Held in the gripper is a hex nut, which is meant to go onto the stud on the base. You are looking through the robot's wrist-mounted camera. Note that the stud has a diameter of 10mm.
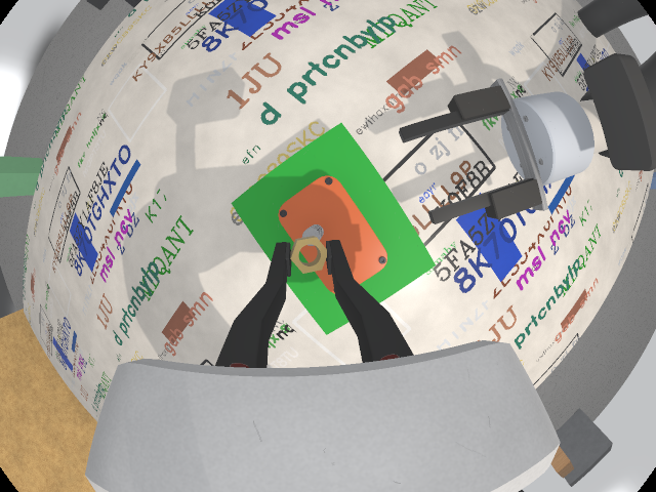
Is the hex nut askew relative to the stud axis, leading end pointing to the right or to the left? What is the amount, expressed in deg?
16 degrees left
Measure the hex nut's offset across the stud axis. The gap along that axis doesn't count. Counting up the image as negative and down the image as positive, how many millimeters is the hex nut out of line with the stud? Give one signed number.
+7 mm
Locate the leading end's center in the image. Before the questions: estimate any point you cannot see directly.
(307, 252)
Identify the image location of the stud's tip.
(311, 237)
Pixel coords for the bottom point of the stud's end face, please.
(311, 246)
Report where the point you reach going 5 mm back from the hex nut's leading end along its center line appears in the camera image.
(308, 254)
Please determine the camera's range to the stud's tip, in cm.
13.1 cm
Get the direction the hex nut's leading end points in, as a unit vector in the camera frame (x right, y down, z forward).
[-0.24, -0.12, 0.97]
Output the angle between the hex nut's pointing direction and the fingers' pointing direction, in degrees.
28
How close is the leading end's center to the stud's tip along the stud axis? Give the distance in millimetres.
Can't tell exactly from nearly end-on: roughly 0 to 14 mm. A side view would help.
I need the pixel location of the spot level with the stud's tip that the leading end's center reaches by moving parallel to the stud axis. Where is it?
(309, 250)
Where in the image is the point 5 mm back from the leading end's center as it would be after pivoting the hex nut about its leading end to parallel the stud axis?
(305, 254)
